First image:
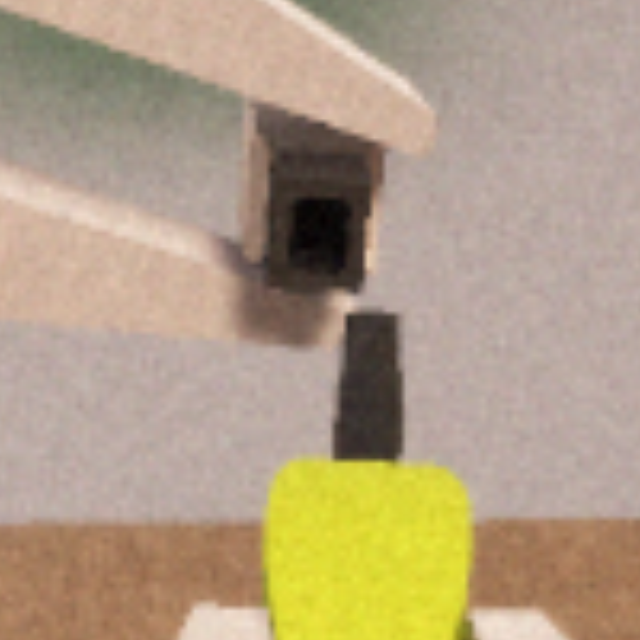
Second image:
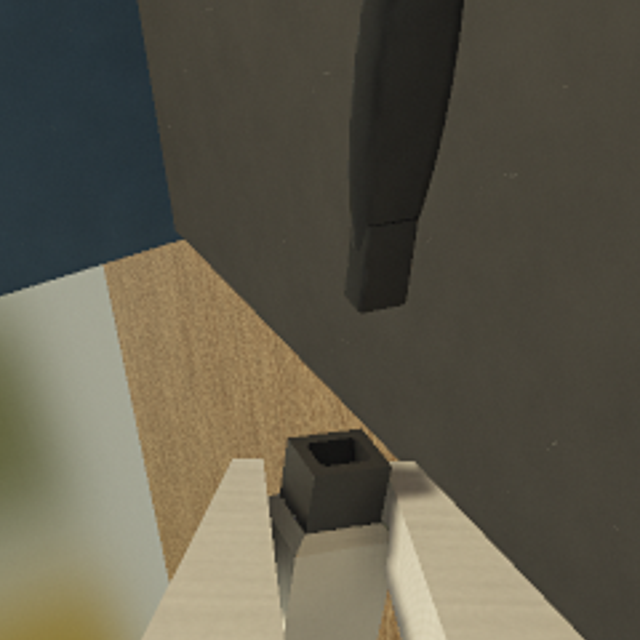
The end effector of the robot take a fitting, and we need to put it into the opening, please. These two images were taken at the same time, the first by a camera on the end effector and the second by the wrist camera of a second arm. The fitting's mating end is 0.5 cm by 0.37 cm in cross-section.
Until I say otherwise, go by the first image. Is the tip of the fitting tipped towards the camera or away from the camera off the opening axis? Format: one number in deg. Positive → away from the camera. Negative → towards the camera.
6

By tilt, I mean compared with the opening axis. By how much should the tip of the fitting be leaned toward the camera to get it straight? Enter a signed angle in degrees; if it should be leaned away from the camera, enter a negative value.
6°

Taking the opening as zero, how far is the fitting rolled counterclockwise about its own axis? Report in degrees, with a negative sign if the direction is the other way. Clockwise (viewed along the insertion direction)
1

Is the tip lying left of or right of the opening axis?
Right

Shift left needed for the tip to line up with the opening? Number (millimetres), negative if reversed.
2.2

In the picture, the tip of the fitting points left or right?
right

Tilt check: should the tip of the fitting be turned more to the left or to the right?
left

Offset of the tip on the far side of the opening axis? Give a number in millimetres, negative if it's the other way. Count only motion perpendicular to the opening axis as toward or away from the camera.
3.4

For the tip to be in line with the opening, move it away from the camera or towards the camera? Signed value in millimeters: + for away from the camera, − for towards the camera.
-3.4
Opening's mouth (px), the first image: (319, 236)
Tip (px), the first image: (371, 347)
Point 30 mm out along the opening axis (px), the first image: (342, 389)
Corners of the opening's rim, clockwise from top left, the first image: (293, 197), (352, 200), (345, 274), (286, 271)
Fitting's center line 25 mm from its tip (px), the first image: (366, 456)
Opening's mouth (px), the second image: (339, 451)
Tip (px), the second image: (374, 299)
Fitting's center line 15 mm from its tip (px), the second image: (394, 149)
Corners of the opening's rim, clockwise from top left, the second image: (304, 443), (355, 437), (373, 460), (321, 467)
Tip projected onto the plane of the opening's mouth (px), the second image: (351, 432)
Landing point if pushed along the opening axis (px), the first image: (357, 275)
